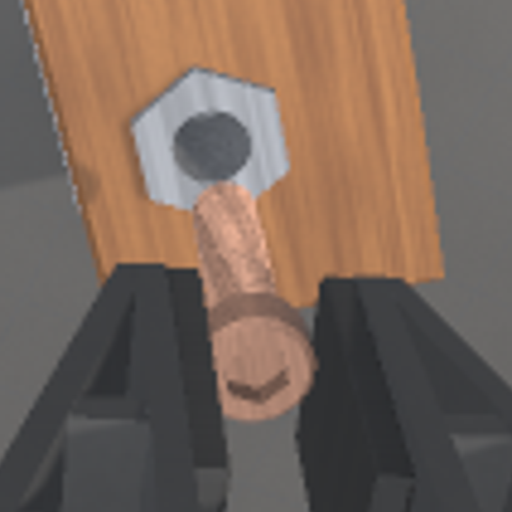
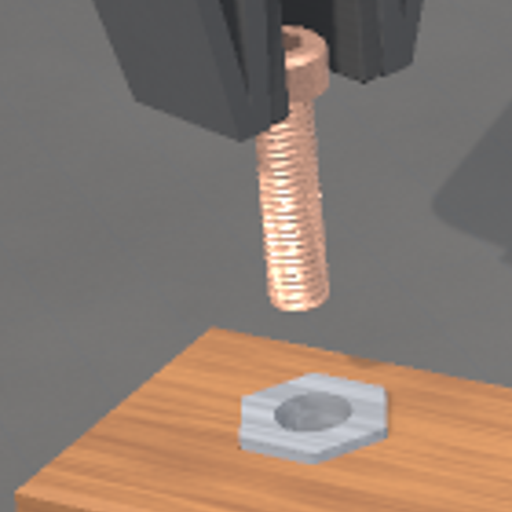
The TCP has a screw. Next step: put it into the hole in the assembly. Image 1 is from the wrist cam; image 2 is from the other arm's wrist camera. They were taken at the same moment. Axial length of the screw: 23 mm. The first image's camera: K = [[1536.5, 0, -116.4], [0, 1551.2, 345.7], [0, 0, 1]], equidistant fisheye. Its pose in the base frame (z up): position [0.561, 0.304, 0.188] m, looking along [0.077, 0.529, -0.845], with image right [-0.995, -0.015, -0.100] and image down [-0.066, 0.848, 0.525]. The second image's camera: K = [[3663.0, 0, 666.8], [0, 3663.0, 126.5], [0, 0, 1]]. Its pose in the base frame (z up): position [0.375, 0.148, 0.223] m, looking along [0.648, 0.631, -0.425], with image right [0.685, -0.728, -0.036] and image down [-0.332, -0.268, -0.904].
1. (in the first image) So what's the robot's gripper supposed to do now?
It's lined up and straight, so slide it straight in.
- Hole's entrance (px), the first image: (212, 147)
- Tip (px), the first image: (224, 210)
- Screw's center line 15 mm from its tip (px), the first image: (244, 311)
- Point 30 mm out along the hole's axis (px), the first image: (251, 340)
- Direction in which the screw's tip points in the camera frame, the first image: [0.10, -0.52, 0.85]
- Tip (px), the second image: (299, 298)
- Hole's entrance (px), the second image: (313, 412)
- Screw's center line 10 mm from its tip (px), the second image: (289, 188)
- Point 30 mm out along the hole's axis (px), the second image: (283, 84)
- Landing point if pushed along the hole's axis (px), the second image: (309, 411)
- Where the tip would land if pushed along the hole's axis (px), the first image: (211, 151)
